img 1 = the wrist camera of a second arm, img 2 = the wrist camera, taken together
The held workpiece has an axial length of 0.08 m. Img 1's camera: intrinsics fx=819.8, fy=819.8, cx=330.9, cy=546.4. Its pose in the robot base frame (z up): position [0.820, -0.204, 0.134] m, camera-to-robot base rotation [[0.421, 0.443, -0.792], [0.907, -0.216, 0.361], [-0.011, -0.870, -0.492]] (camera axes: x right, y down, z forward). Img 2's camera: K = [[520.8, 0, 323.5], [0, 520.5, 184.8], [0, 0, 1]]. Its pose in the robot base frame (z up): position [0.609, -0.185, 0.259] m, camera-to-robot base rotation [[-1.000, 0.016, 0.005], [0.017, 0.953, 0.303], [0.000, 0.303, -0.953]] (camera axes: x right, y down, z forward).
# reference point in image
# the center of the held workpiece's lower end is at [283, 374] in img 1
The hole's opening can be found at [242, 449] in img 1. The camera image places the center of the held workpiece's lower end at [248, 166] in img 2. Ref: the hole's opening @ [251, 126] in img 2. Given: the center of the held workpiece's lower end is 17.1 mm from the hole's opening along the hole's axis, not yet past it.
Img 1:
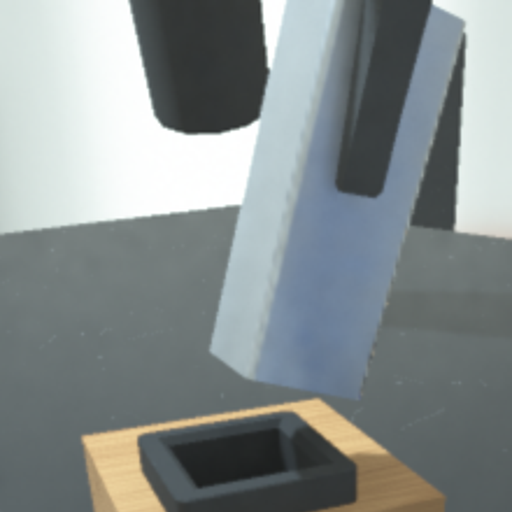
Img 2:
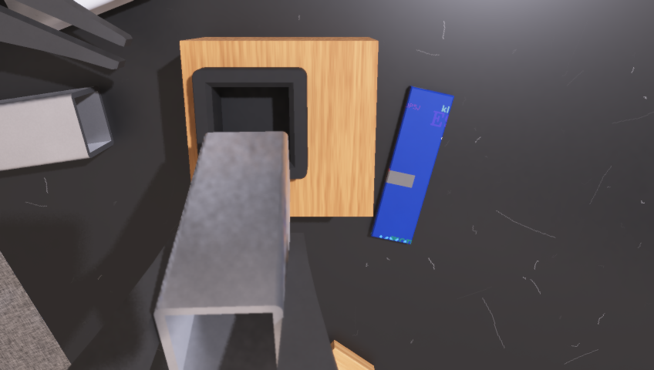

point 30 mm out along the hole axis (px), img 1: [234, 328]
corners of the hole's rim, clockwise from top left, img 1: [167, 438], [278, 420], [323, 461], [199, 484]
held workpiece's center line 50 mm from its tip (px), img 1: [337, 156]
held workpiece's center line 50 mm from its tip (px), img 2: [236, 261]
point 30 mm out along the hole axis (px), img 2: [239, 143]
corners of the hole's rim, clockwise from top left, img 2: [210, 87], [288, 87], [290, 163], [215, 163]
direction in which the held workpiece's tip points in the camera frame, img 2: [-0.04, -0.59, 0.81]
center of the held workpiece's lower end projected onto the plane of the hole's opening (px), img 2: [254, 155]
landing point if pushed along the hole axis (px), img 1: [286, 440]
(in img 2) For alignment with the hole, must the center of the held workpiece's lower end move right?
no
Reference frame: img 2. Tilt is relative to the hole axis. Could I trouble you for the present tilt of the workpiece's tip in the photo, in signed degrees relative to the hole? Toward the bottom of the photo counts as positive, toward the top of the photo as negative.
-18°
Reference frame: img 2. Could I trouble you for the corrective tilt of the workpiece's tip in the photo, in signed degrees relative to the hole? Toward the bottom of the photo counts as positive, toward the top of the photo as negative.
+18°
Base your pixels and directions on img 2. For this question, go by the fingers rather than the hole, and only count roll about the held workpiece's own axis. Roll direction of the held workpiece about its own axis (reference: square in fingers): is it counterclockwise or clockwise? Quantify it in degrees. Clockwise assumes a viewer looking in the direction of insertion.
0°
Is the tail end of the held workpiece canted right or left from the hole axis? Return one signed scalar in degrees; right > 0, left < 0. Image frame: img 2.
2
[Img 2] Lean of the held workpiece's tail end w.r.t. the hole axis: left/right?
right
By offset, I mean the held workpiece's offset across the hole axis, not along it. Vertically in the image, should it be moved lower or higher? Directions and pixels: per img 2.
Higher
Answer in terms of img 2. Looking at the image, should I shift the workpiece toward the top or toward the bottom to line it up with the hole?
Shift it toward the top of the image.
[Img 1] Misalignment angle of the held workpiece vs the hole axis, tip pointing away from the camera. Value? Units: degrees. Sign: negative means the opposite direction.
-8
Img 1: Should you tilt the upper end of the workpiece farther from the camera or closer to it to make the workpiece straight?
closer
